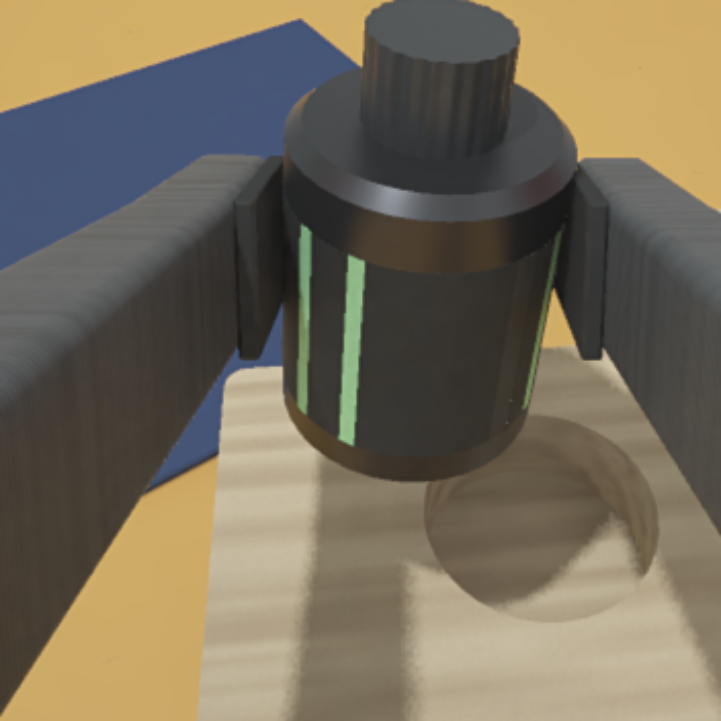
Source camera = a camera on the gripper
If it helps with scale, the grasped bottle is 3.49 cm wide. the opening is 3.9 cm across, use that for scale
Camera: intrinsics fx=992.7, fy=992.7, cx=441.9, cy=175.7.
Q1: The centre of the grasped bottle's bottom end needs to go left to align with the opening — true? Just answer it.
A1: no

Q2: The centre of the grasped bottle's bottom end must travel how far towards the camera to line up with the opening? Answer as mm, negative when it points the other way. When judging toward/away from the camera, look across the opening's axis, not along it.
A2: -5

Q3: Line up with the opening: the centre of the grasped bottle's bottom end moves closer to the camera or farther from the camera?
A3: farther

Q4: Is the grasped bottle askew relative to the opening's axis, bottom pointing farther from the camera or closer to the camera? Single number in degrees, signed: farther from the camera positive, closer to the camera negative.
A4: -5

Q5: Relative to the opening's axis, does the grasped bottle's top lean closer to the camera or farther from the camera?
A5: farther

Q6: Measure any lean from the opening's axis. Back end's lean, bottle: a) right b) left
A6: a

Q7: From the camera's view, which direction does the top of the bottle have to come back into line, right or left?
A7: Left
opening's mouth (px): x=540, y=509
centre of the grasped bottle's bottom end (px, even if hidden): x=406, y=393
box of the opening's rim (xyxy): [423, 415, 658, 622]
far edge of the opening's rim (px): x=540, y=415
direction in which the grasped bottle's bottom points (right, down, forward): [-0.09, 0.83, 0.55]
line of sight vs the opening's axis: 34 deg
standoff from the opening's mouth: 33 mm
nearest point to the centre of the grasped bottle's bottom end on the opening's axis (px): x=558, y=375
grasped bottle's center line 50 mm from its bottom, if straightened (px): x=403, y=98
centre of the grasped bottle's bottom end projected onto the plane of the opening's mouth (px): x=407, y=527
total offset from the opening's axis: 22 mm
